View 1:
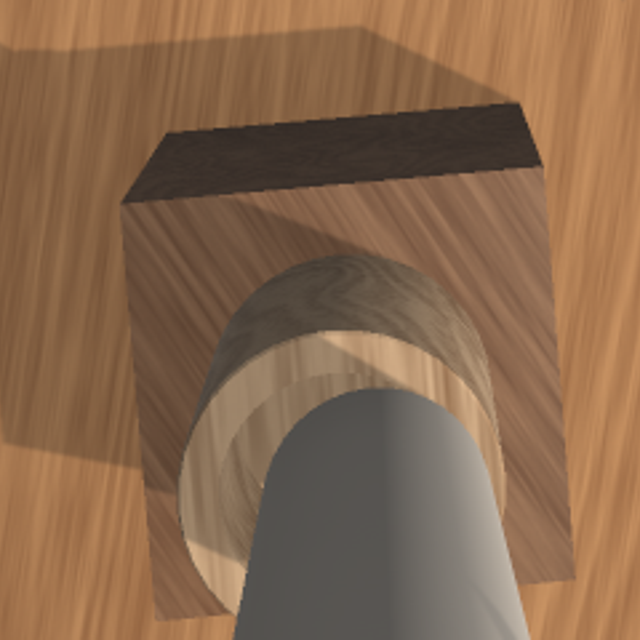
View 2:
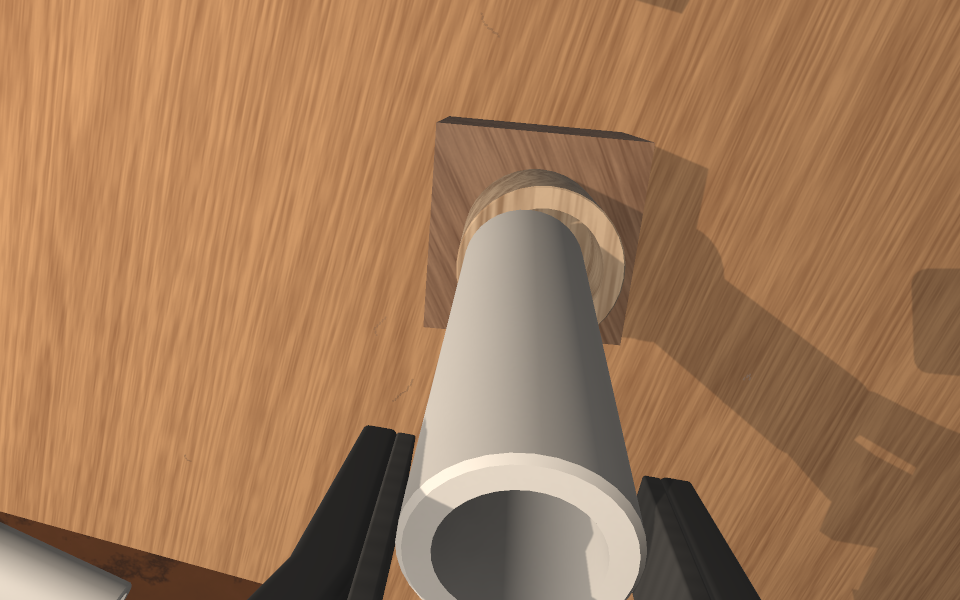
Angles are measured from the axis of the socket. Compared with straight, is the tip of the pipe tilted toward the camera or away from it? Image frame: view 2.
The tip is tilted 6° toward the camera.

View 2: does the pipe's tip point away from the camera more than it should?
no

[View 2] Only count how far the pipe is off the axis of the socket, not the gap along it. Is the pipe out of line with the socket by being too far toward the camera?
Yes

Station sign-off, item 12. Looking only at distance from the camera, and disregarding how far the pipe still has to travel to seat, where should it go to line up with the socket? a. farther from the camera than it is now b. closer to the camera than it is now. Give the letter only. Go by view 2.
a

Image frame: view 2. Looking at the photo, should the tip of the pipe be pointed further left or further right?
It should be pointed further left.

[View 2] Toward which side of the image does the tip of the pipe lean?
Right

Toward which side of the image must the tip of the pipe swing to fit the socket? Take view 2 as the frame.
Left

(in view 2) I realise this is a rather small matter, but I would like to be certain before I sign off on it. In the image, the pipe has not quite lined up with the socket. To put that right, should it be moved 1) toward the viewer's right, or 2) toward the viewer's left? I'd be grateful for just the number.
1

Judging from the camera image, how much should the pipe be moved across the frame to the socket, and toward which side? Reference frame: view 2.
4.1 mm toward the right

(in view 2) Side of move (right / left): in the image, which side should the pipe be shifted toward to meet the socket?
Right
